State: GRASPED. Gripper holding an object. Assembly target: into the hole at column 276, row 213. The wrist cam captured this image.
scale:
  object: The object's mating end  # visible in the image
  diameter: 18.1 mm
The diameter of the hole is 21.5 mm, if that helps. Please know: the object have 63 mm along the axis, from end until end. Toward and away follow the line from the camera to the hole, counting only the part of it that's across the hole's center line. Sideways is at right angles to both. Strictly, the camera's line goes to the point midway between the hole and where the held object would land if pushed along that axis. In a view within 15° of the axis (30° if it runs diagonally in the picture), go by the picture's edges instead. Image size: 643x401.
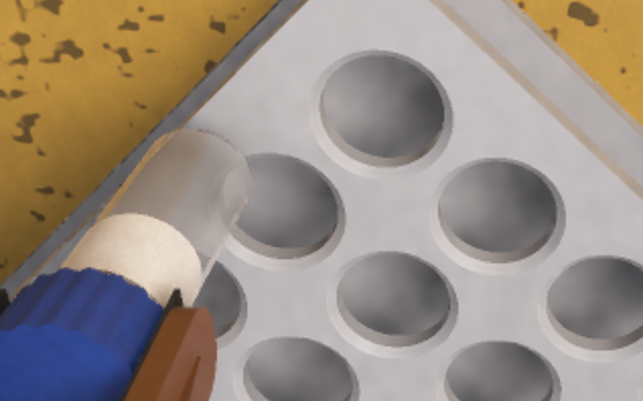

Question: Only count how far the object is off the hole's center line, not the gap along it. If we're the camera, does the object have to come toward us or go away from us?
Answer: away from us
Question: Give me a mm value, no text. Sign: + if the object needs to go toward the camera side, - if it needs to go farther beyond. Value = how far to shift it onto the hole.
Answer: -5.2
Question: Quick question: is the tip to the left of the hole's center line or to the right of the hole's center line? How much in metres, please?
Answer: 0.0146 m left
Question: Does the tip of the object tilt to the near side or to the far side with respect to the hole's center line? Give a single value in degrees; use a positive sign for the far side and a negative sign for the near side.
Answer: 1
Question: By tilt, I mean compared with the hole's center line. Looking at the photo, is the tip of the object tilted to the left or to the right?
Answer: To the right.
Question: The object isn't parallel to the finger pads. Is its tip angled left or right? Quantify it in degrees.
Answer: 1° right
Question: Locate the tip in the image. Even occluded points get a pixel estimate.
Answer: [199, 174]
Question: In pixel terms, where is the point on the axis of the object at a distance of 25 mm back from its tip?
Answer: [152, 248]
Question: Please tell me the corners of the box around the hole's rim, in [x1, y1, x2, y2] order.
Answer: [216, 161, 336, 263]
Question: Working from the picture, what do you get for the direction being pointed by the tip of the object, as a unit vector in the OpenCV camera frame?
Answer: [0.02, -0.48, 0.88]
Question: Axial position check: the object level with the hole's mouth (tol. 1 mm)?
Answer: No
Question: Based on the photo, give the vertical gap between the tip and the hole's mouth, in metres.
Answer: 0.0062
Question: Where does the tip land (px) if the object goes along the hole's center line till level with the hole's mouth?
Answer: [209, 157]
